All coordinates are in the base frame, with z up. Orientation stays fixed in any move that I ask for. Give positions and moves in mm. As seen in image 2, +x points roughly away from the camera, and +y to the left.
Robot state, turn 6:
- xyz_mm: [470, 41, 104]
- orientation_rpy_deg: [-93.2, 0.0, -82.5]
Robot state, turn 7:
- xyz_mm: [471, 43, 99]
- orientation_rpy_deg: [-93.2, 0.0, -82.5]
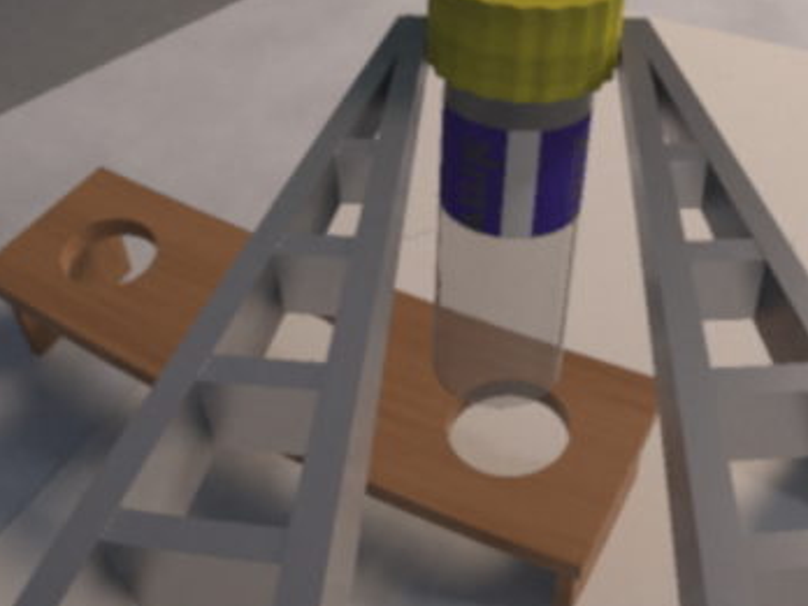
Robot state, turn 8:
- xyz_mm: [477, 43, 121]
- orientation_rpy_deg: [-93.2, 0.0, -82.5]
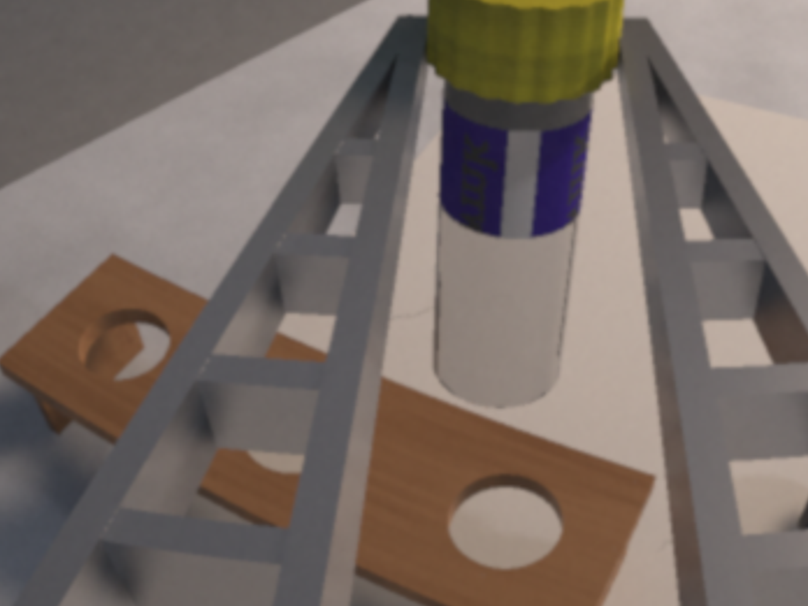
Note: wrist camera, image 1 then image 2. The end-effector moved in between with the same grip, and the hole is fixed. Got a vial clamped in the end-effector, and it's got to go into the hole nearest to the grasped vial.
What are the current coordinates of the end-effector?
[477, 43, 121]
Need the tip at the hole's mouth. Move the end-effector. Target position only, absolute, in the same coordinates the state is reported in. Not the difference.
[477, 42, 77]
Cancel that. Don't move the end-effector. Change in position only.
[0, 0, 0]
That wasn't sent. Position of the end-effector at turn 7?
[471, 43, 99]
